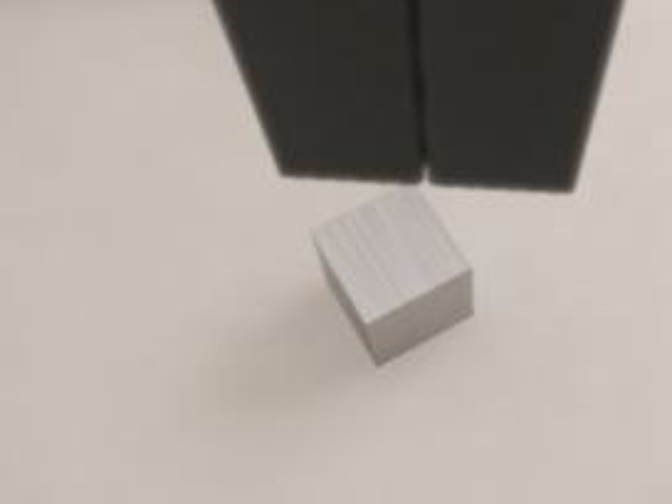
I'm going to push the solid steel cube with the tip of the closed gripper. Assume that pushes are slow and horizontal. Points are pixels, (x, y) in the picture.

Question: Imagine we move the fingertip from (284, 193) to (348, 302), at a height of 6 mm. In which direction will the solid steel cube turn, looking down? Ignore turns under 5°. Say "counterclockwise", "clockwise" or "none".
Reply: counterclockwise

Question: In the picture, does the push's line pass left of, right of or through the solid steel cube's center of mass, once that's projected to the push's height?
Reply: Left of it

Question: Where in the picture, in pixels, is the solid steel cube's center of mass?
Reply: (395, 274)
